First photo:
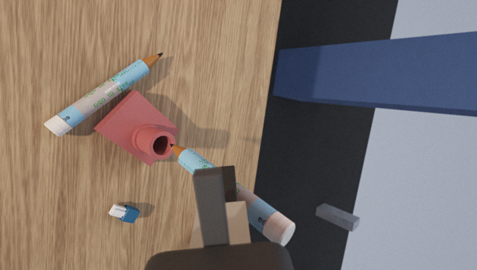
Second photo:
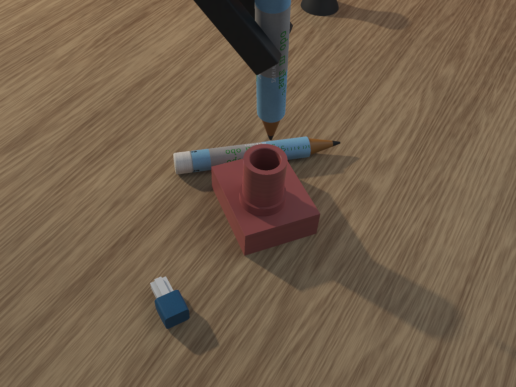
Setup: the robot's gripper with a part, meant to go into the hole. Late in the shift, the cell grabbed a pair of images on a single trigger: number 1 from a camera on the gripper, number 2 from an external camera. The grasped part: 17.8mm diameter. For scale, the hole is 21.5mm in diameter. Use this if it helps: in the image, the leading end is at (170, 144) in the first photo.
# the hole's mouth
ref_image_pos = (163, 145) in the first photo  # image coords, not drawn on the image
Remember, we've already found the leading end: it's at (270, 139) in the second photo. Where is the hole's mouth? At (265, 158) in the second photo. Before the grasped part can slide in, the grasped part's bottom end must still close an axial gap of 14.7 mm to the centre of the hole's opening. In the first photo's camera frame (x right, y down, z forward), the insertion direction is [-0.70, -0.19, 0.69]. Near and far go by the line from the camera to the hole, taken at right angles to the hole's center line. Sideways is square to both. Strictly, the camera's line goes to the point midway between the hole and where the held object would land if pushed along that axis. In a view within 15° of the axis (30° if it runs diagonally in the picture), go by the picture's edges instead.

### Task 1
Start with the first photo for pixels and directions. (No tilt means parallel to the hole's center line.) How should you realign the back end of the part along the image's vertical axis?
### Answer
Tilt it up
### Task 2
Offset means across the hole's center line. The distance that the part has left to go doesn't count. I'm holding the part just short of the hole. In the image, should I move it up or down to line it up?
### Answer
down
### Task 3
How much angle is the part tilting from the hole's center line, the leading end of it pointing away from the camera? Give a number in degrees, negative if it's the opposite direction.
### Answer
-8
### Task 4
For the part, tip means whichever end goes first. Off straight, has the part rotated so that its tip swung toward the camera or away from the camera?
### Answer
Toward the camera
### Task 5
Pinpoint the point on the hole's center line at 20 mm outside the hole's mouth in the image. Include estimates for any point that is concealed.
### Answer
(172, 150)
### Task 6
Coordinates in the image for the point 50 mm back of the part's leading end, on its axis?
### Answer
(199, 167)
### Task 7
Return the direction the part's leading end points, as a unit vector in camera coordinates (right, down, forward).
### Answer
[-0.70, -0.38, 0.60]
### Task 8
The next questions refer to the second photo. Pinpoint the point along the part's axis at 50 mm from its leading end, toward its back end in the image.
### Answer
(271, 89)
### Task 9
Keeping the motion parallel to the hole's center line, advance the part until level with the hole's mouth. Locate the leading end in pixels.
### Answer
(269, 155)
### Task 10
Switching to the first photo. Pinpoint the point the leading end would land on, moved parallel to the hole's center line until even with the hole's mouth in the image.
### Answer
(163, 141)
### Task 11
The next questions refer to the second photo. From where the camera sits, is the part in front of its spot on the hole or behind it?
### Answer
behind
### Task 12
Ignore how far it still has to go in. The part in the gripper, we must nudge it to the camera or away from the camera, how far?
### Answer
To the camera, 4.1 mm.
